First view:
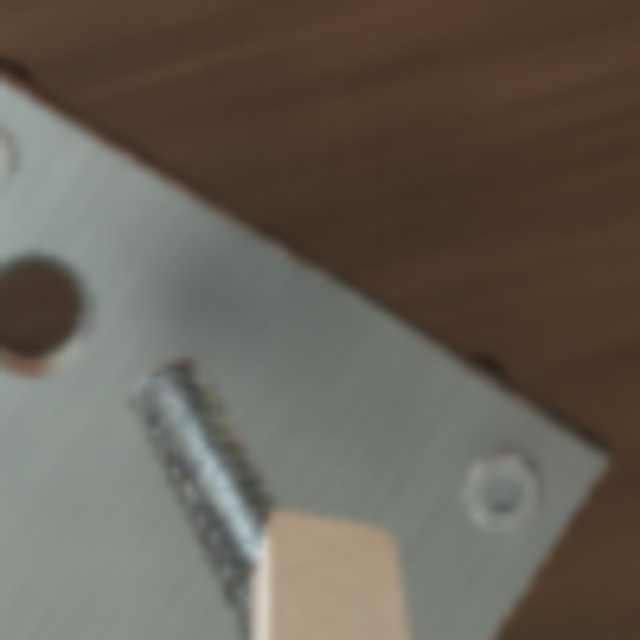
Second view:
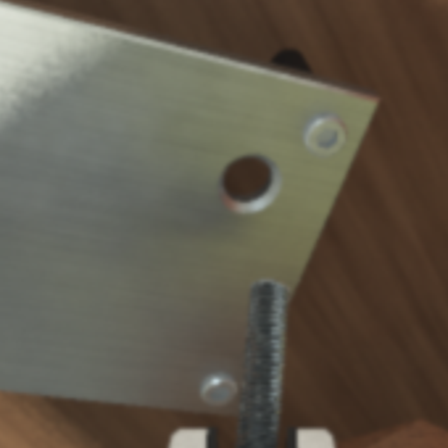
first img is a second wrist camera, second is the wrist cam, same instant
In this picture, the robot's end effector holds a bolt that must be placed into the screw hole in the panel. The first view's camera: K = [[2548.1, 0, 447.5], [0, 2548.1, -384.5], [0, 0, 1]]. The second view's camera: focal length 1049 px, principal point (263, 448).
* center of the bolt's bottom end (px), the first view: (168, 388)
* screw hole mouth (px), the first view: (32, 315)
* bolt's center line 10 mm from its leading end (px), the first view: (226, 502)
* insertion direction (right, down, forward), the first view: [-0.09, -0.06, 0.99]
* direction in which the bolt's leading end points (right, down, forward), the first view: [-0.42, -0.42, 0.80]
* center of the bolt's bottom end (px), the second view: (270, 288)
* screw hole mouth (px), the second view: (249, 184)
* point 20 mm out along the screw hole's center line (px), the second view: (289, 279)
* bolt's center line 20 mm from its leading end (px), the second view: (257, 440)
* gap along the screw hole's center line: 9.4 mm
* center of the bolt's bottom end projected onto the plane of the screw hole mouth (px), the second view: (252, 245)
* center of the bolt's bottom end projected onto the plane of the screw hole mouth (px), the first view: (171, 337)
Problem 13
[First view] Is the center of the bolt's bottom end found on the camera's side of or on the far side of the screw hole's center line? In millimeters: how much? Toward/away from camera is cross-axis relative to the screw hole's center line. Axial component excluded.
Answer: far side, 0.5 mm
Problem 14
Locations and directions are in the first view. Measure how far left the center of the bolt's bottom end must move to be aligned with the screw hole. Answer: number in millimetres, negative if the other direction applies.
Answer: 9.1
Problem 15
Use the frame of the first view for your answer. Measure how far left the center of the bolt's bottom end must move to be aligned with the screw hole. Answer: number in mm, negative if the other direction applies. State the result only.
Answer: 9.1
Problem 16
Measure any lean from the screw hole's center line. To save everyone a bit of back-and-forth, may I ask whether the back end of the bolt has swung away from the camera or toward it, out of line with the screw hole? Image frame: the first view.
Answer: Away
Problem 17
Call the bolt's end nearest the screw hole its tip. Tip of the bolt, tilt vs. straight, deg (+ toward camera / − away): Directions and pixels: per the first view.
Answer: 20.6°
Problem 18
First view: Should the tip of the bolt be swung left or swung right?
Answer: It should be swung right.
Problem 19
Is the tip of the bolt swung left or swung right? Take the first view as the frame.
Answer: It's swung left.
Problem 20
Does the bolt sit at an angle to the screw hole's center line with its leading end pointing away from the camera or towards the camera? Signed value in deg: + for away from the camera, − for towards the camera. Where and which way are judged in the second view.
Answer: -19.9
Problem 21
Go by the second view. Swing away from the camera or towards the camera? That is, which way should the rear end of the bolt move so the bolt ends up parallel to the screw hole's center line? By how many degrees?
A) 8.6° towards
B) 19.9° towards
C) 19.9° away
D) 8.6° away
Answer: B
